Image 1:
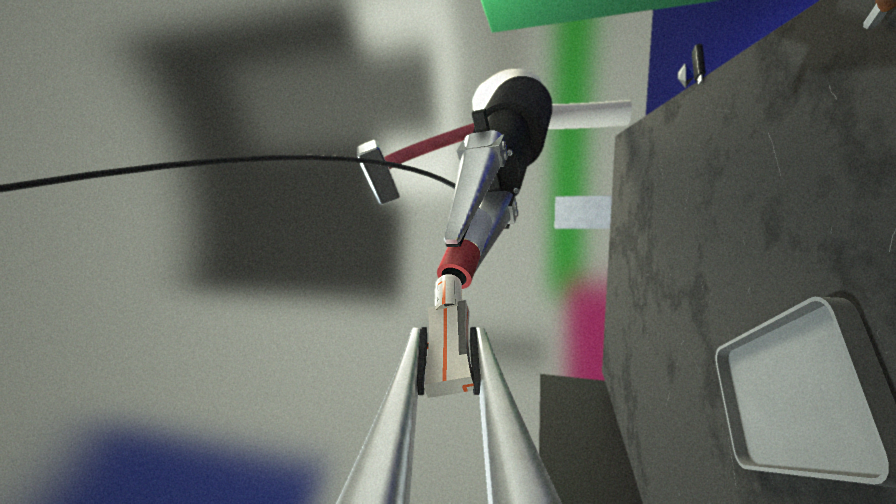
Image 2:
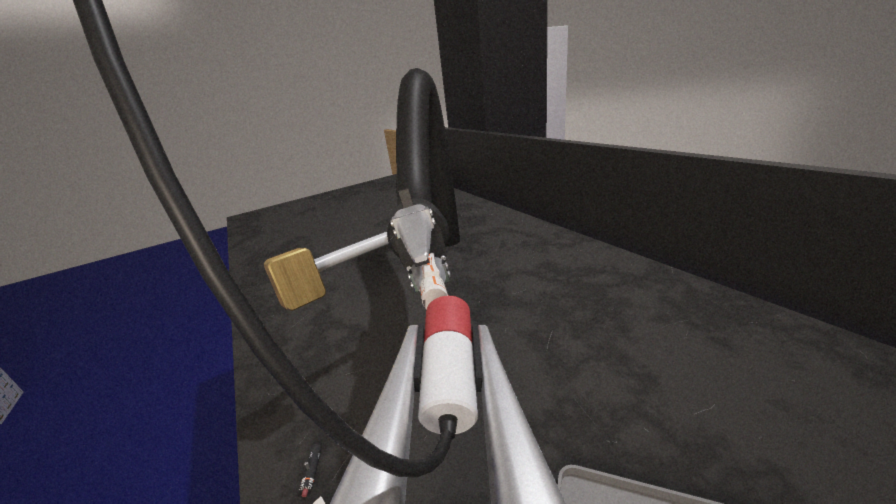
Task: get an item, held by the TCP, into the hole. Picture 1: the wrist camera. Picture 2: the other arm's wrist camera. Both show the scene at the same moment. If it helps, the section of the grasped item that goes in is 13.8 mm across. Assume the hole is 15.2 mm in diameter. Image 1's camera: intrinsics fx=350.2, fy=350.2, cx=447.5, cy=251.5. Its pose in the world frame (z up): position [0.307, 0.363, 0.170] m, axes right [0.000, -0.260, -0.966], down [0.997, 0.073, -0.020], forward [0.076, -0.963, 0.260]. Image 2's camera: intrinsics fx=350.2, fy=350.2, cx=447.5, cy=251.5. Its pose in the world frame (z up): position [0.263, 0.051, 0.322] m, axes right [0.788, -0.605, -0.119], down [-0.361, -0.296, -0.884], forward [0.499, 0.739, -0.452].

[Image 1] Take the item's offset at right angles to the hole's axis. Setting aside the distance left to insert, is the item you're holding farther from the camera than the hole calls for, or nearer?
Nearer
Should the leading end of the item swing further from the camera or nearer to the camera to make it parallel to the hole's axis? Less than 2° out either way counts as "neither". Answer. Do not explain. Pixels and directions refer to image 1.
nearer
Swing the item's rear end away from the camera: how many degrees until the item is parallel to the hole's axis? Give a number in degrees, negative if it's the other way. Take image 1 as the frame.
16
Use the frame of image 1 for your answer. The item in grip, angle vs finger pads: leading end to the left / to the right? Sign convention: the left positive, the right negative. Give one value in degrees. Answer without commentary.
0
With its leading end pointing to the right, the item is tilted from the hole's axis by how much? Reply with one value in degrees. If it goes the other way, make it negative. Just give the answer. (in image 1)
-14
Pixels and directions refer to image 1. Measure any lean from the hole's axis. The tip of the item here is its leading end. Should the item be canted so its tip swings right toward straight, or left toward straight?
Right
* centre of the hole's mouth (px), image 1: (453, 276)
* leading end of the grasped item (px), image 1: (448, 284)
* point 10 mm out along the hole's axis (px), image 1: (448, 289)
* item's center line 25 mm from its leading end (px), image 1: (448, 316)
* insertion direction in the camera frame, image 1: [0.30, -0.67, 0.68]
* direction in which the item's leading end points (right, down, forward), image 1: [0.00, -0.54, 0.84]
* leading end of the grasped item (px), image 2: (435, 300)
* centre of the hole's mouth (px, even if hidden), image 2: (447, 312)
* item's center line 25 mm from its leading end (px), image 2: (431, 285)
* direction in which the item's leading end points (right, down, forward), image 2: [0.12, 0.22, -0.97]
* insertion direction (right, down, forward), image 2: [0.00, 0.54, -0.84]
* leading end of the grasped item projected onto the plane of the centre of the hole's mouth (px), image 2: (434, 316)
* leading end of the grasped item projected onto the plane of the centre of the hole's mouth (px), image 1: (454, 268)
